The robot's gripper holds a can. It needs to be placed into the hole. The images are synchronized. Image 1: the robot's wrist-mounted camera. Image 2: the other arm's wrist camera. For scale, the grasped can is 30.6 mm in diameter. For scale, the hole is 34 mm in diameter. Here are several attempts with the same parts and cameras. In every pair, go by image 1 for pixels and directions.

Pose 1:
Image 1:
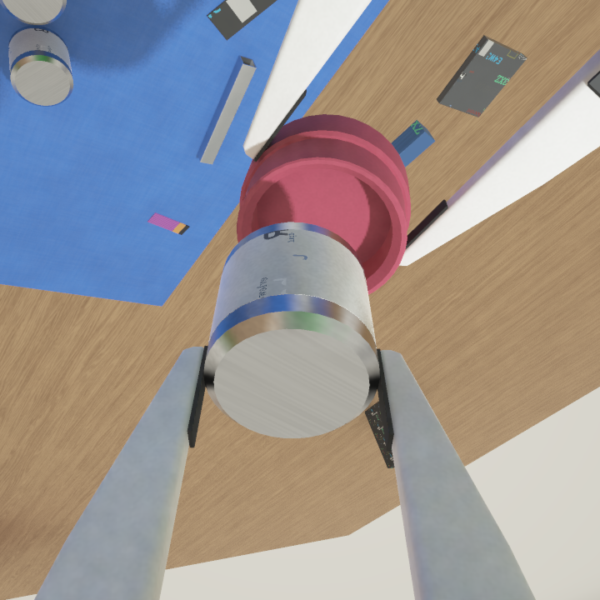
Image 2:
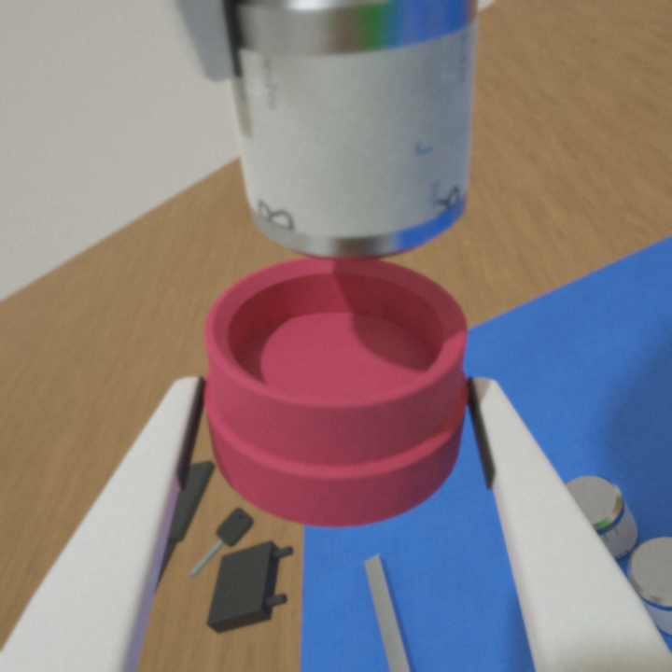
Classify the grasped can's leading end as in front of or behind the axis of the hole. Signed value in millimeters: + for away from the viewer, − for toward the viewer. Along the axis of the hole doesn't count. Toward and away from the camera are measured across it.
1.4
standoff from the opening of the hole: 16.1 mm

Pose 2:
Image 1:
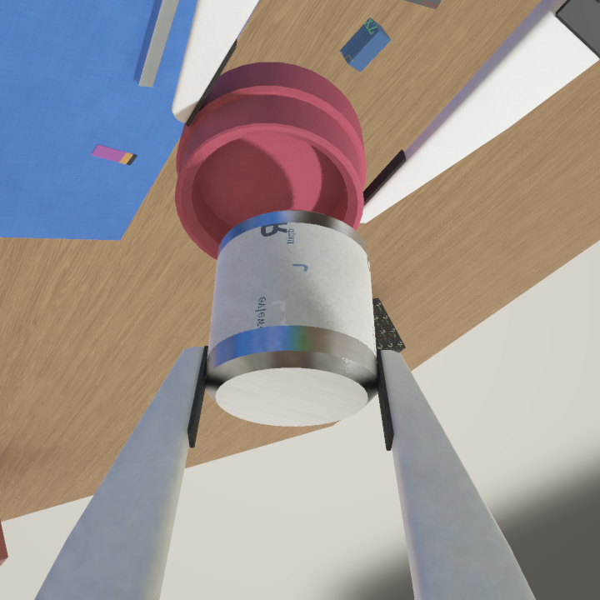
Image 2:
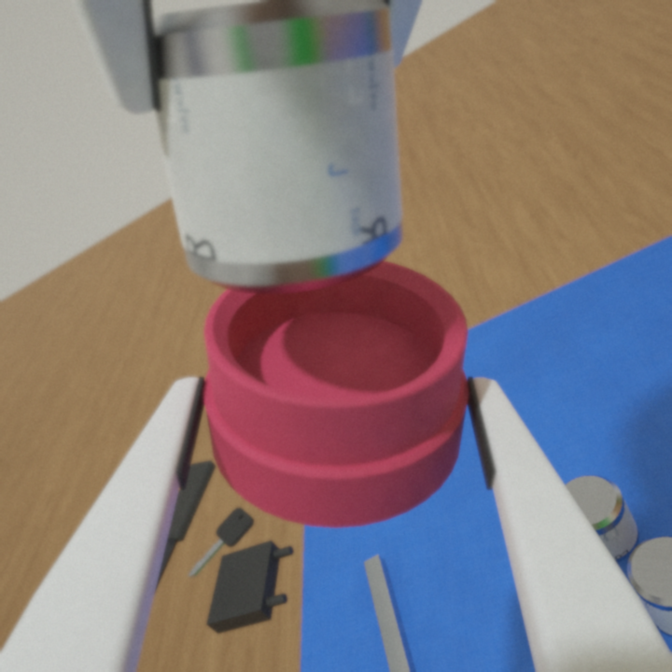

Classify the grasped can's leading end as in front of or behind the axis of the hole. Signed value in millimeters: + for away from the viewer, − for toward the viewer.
2.1
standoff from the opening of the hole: 11.3 mm

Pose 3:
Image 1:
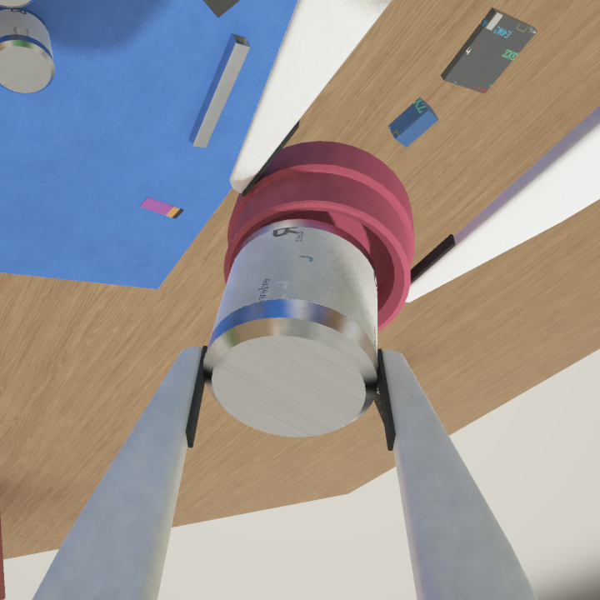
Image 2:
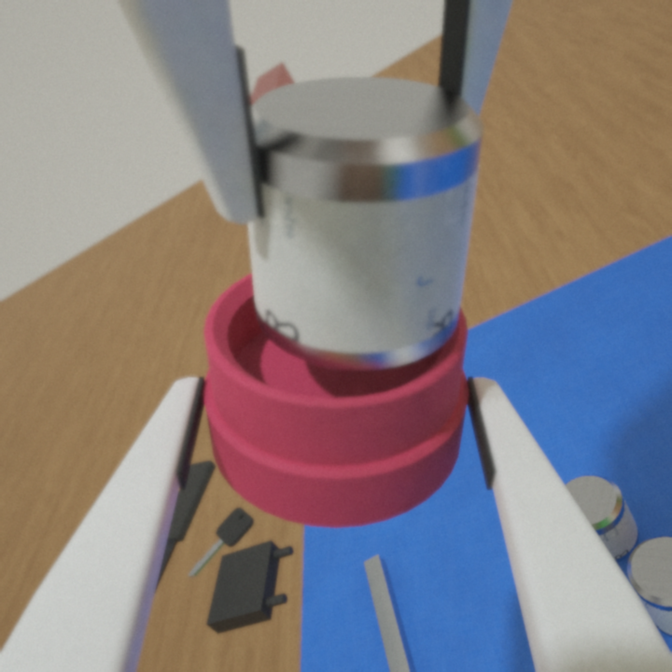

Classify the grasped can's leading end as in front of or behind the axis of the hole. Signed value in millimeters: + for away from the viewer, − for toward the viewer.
-2.0
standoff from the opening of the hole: 0.2 mm
